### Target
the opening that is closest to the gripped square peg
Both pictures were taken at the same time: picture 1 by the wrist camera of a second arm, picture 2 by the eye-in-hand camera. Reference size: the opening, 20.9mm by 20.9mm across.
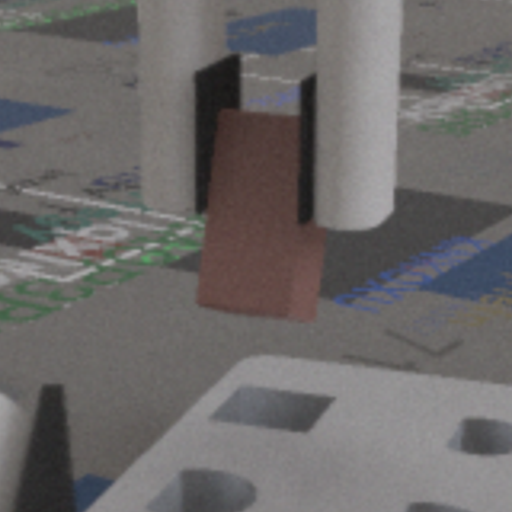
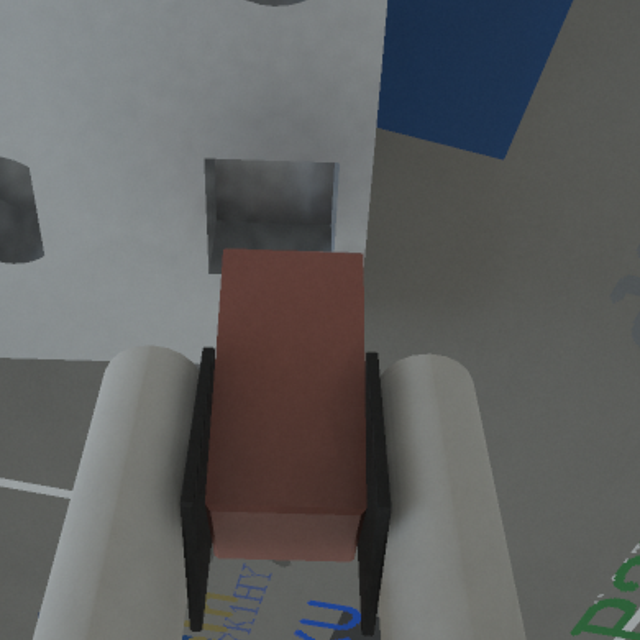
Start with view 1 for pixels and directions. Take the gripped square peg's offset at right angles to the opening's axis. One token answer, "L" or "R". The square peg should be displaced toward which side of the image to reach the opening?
R

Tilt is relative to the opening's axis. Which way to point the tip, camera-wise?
Away from the camera.

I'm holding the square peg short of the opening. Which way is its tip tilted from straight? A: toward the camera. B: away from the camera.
A

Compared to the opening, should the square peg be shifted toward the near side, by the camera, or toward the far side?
Toward the near side, 1.0 mm.

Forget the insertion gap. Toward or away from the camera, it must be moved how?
Toward the camera

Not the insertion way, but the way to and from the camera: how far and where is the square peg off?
1.0 mm too far from the camera

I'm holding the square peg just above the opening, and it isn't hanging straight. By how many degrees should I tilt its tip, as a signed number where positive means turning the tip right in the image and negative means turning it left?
7°

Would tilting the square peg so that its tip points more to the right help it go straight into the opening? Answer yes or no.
yes

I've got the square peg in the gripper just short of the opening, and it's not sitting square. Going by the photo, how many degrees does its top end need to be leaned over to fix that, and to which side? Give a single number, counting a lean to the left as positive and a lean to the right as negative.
7°
